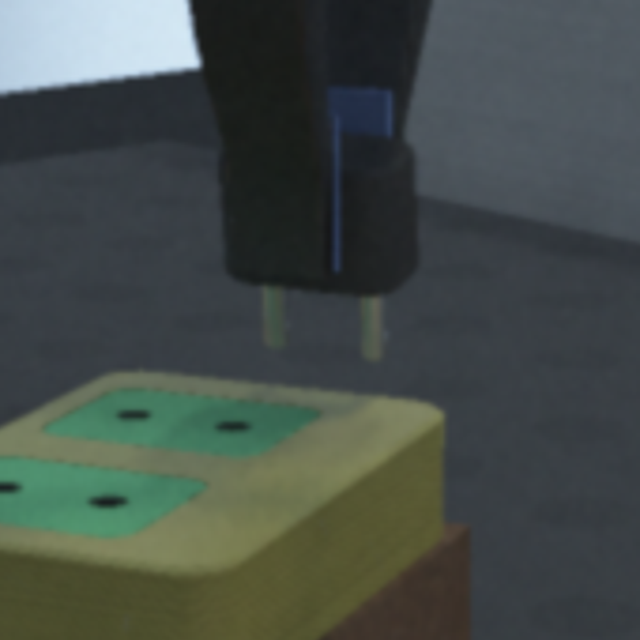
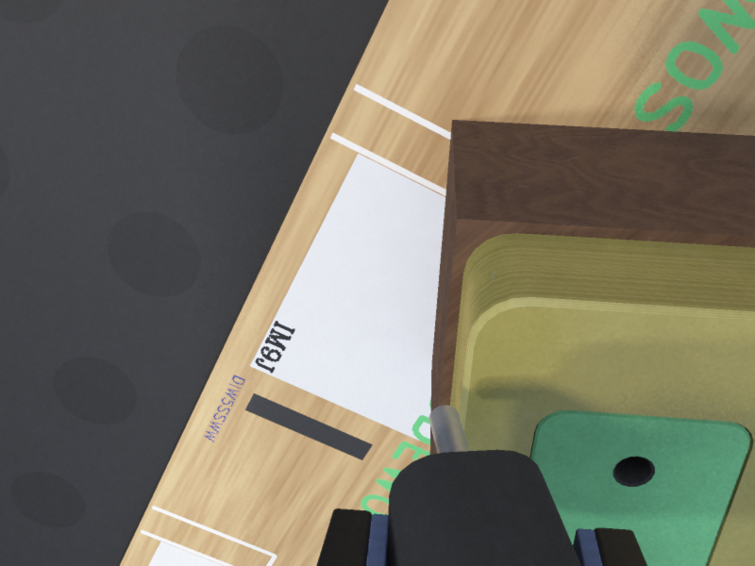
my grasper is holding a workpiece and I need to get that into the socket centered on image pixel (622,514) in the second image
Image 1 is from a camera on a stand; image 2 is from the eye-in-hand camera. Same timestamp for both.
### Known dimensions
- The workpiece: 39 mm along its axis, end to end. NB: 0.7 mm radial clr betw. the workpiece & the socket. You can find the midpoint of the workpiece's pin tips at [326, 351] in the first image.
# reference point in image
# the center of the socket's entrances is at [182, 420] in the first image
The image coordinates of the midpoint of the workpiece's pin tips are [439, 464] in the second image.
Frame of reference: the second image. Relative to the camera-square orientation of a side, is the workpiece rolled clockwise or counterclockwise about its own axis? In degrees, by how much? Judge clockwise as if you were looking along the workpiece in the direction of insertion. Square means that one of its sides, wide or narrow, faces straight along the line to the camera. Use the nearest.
clockwise, 14 deg
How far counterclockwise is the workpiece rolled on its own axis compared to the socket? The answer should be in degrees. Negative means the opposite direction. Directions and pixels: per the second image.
1
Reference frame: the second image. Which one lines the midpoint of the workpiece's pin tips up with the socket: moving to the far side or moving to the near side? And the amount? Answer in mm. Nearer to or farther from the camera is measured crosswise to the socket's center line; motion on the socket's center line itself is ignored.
far side, 21.1 mm
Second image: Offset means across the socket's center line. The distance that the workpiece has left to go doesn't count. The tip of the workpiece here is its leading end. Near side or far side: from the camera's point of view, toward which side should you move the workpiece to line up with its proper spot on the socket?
Far side
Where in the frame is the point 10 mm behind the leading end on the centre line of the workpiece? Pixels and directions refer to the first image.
[323, 300]
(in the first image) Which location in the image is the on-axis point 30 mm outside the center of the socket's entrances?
[180, 251]
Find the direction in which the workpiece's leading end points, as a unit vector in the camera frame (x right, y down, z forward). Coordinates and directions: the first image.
[0.06, 0.93, 0.36]
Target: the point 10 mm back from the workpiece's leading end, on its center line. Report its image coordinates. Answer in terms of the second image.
[451, 513]
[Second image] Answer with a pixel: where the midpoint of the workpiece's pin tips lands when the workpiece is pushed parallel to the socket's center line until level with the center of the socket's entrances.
[439, 436]
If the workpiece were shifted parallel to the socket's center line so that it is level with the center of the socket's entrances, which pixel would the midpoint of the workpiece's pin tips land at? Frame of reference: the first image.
[326, 385]
